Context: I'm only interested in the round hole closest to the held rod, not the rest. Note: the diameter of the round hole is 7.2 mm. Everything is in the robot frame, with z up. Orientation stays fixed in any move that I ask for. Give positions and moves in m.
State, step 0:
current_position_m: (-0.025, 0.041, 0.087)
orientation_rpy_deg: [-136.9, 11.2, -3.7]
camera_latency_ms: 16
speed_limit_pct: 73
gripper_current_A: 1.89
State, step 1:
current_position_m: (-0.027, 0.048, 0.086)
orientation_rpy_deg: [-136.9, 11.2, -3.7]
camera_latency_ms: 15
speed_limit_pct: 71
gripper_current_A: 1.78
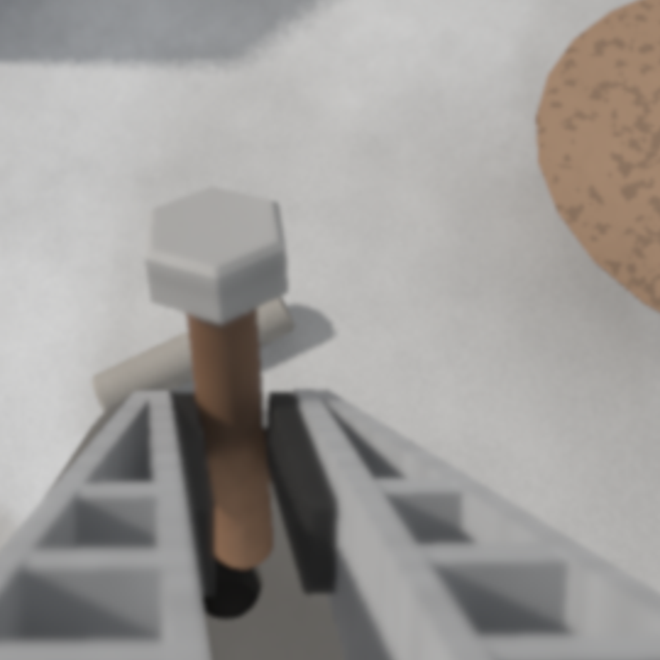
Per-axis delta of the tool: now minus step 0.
(-0.002, 0.007, -0.001)
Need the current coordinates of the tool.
(-0.027, 0.048, 0.086)
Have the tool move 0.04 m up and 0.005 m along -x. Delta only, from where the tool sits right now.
(-0.005, 0.000, 0.040)
